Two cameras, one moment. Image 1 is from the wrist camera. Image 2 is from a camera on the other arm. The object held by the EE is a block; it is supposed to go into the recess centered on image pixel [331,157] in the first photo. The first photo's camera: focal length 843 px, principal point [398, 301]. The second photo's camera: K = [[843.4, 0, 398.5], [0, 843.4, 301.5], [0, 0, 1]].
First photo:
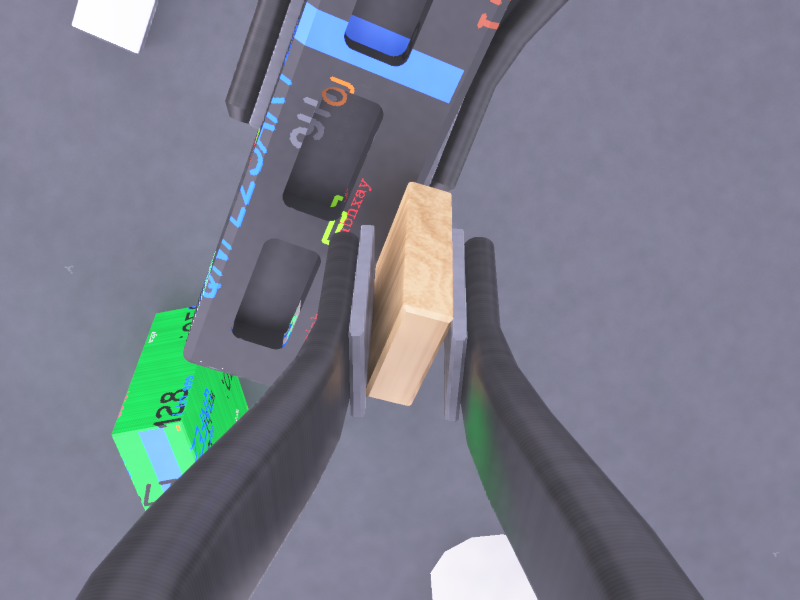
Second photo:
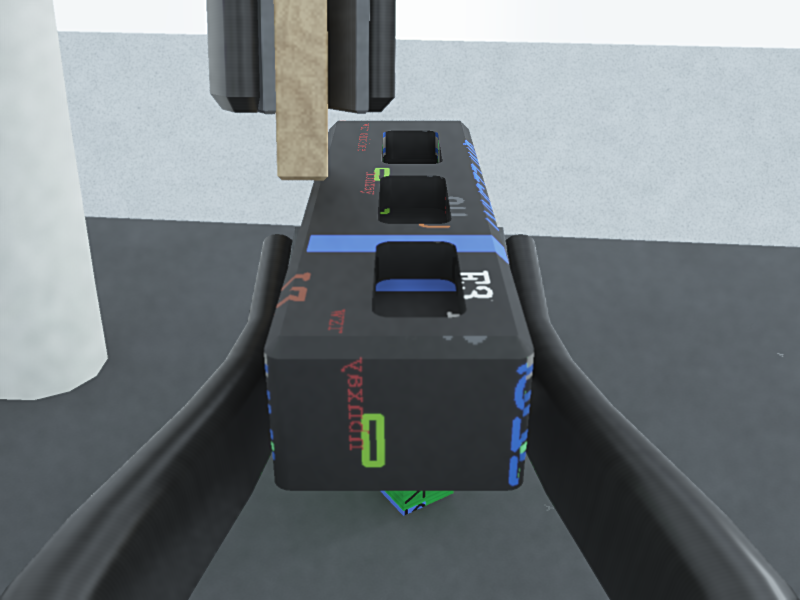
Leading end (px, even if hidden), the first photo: [412, 230]
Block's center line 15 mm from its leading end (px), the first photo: [409, 297]
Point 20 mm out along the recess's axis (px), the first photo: [328, 221]
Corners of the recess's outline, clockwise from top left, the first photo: [325, 82], [387, 107], [337, 224], [278, 203]
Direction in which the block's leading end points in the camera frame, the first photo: [0.04, -0.66, 0.75]
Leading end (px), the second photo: [303, 173]
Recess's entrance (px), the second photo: [413, 197]
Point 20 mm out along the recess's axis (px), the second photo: [414, 37]
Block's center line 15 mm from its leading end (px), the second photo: [302, 57]
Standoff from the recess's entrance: 1.6 mm
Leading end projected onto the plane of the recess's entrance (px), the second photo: [304, 184]
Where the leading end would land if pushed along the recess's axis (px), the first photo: [411, 225]
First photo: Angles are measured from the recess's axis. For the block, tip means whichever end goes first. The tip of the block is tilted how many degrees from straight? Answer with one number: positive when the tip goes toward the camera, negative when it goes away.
+9.1°
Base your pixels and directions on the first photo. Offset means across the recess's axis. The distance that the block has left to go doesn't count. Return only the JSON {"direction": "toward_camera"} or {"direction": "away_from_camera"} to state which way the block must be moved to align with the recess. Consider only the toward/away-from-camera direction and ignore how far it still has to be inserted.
{"direction": "toward_camera"}
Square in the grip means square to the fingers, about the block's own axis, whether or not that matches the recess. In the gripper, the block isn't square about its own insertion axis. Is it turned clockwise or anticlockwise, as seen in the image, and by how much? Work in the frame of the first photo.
clockwise, 16.5°
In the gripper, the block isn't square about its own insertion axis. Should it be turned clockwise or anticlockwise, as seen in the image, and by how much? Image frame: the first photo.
anticlockwise, 16.5°
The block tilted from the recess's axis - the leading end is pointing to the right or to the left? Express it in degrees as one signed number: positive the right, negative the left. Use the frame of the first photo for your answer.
5.2
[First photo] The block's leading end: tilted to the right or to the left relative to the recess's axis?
Right
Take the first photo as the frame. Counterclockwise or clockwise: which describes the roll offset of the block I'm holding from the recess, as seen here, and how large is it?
Counterclockwise, 5.3°.
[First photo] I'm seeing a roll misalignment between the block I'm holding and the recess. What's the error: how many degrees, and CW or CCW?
5.3° CCW
